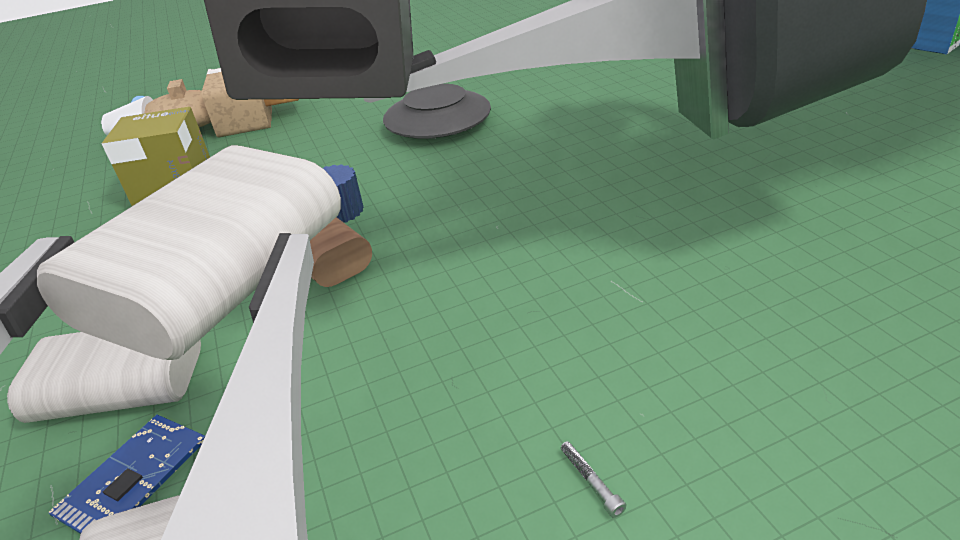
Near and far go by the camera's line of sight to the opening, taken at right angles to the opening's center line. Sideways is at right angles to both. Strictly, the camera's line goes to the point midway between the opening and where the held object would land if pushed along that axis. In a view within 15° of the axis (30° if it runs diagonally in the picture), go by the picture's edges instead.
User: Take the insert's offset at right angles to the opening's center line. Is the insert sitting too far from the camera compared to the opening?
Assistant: Yes

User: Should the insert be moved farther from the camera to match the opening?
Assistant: No

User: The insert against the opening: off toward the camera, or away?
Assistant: away

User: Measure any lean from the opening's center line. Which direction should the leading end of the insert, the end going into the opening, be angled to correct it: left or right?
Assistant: left

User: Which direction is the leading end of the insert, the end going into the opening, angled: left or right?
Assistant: right

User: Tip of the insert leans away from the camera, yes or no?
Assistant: No
